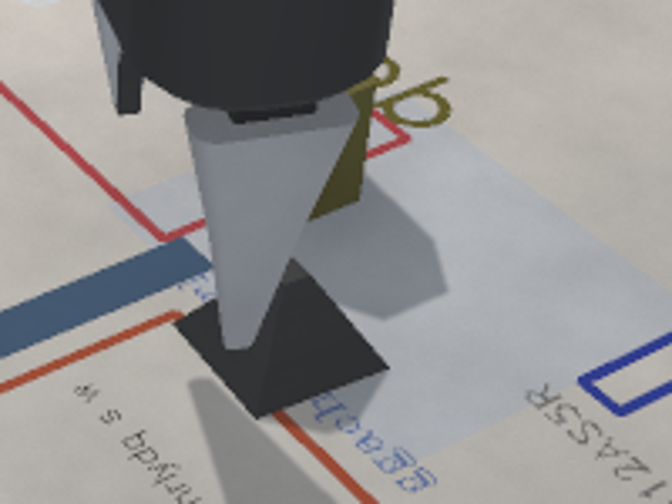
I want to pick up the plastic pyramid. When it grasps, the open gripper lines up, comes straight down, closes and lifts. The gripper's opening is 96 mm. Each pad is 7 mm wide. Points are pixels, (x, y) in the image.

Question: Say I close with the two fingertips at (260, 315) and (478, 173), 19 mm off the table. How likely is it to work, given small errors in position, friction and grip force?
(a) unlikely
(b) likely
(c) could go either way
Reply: c
